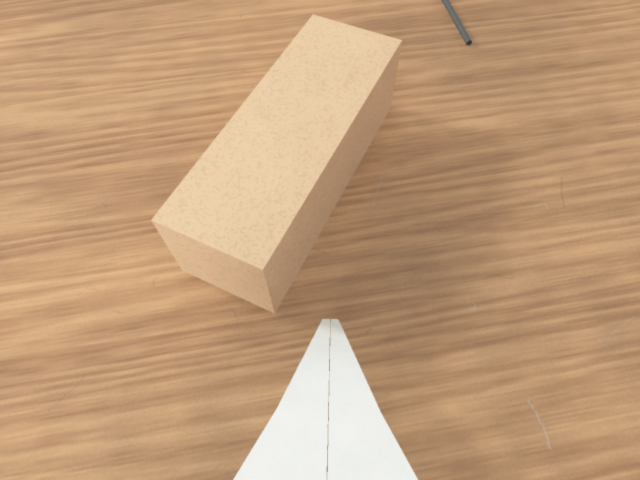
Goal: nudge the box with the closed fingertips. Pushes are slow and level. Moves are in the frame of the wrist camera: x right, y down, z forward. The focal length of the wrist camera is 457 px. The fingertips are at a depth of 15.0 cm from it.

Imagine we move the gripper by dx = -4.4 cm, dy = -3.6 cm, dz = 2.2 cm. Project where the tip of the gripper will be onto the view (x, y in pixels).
[211, 219]

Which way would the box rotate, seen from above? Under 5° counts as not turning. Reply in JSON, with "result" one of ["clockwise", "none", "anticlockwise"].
{"result": "clockwise"}
